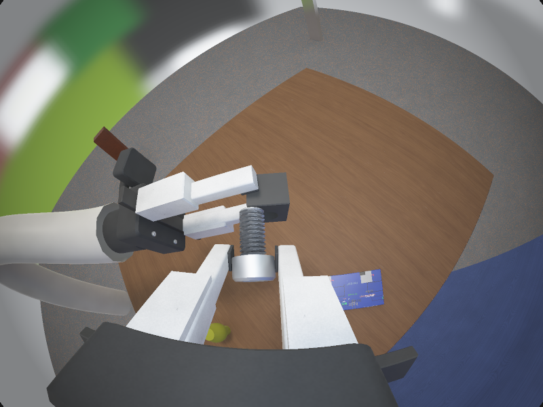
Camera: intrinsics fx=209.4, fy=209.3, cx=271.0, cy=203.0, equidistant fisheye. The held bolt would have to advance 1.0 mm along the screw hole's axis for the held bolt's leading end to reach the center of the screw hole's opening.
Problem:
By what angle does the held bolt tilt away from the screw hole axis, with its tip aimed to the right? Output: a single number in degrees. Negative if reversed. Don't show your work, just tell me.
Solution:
+0.9
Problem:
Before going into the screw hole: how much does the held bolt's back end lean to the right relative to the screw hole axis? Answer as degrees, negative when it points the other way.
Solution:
-0.9
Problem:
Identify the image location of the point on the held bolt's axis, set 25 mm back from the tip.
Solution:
(252,242)
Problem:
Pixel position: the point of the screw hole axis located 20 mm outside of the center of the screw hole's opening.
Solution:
(268,239)
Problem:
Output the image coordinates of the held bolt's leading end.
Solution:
(251,211)
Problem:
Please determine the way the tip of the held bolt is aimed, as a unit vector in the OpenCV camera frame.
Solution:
[-0.06, -0.92, 0.39]
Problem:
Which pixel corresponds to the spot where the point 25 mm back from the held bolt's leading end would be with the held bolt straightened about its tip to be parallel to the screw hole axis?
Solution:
(253,242)
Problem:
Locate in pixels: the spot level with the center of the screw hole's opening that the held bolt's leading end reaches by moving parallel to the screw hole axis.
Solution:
(251,210)
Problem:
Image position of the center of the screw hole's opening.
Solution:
(266,216)
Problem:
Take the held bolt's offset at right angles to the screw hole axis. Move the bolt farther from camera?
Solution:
Yes
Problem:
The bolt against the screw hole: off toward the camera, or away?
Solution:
toward the camera
